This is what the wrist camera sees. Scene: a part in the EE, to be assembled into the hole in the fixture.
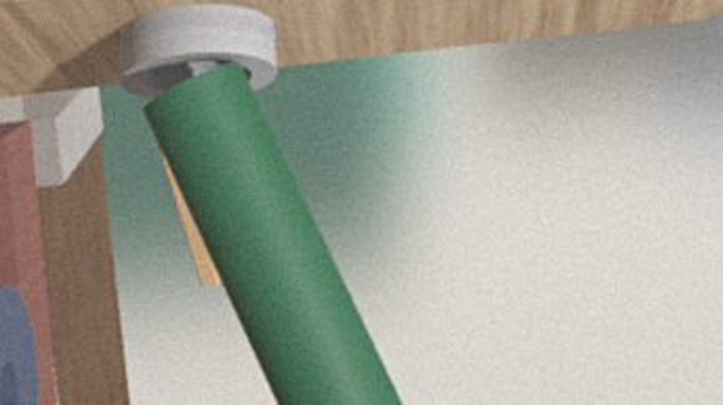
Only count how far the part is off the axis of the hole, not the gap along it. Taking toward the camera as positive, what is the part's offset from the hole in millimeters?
3.4 mm
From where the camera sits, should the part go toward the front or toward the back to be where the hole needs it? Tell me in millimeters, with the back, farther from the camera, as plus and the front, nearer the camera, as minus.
+3.4 mm
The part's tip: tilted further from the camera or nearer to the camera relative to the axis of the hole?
Nearer
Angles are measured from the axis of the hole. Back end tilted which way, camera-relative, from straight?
Away from the camera.
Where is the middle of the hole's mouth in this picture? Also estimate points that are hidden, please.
(199, 78)
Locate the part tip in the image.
(191, 86)
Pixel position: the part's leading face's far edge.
(189, 96)
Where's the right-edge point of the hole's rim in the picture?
(251, 74)
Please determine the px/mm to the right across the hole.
13.4
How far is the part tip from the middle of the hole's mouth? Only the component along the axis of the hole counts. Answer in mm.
1.7 mm
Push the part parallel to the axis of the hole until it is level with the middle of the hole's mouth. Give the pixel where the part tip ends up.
(191, 64)
